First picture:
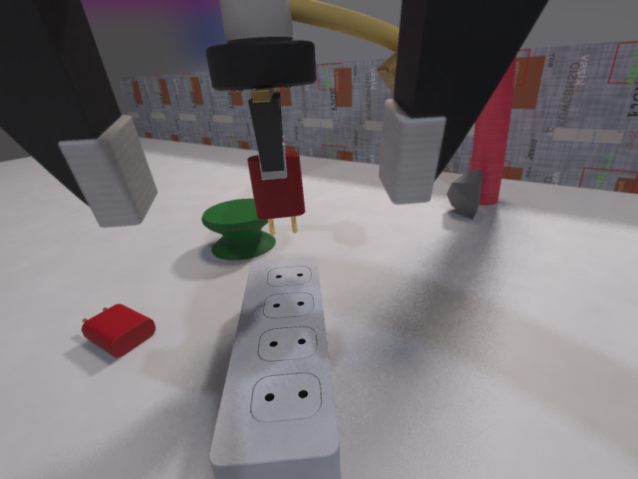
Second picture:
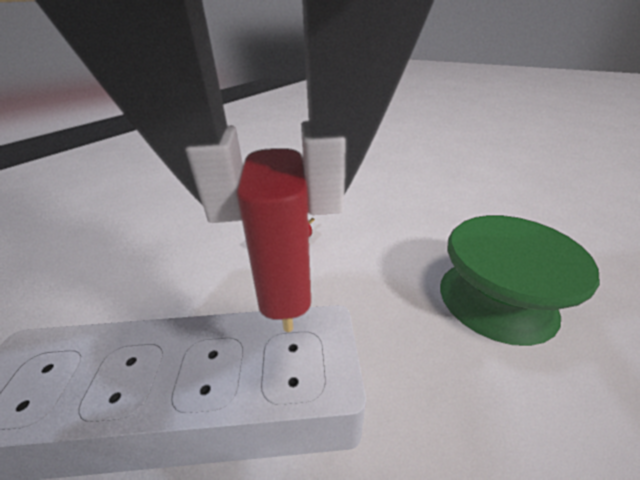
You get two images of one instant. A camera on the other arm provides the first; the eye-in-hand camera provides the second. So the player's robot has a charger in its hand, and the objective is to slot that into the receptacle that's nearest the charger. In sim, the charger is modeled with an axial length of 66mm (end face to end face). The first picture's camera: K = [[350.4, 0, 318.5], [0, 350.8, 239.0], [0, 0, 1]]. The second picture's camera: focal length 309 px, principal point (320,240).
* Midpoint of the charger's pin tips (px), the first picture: (284,233)
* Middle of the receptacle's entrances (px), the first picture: (289,275)
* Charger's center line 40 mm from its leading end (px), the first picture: (277,187)
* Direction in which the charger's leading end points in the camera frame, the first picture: [0.08, 0.90, 0.42]
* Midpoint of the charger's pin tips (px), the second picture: (288,310)
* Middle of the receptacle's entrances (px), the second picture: (293,364)
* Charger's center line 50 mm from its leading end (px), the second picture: (277,212)
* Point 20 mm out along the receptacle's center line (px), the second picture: (289,341)
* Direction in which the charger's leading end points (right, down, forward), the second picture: [0.01, 0.81, 0.59]
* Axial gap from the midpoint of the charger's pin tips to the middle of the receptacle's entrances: 41.4 mm
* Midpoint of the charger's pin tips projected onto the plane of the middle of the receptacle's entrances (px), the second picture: (295,363)
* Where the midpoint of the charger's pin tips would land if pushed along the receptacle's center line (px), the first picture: (288,275)

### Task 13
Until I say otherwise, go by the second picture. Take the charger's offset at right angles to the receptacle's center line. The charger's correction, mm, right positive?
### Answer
-1.2 mm

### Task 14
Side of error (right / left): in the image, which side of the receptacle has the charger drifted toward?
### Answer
Right

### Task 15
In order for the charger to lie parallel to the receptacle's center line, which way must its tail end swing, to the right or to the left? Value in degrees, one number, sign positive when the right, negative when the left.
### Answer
-1

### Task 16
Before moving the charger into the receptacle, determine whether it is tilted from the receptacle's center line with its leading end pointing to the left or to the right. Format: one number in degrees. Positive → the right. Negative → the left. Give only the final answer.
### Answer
-1

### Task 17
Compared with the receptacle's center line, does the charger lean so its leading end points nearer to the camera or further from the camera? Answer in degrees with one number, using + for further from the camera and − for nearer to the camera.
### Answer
-1

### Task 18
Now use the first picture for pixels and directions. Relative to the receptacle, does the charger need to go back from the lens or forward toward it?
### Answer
Forward toward the lens, 1.2 mm.

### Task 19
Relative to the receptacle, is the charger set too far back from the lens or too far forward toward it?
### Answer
Too far back from the lens, 1.2 mm.
